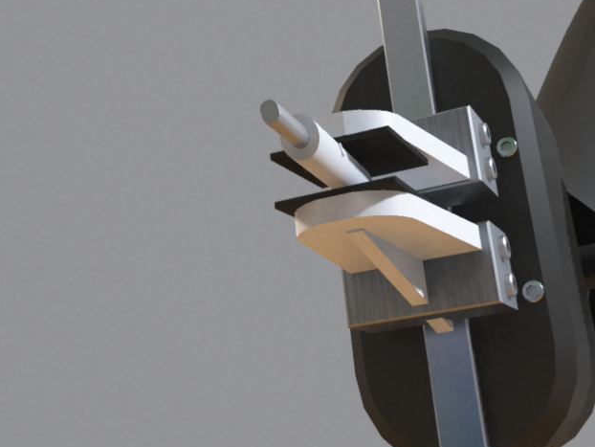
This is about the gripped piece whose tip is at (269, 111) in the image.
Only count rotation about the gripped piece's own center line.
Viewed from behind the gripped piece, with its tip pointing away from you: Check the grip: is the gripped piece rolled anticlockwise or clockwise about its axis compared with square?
Clockwise
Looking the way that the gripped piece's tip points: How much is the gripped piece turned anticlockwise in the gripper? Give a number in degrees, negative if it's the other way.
-13
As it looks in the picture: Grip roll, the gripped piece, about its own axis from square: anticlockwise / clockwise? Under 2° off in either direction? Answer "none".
Anticlockwise
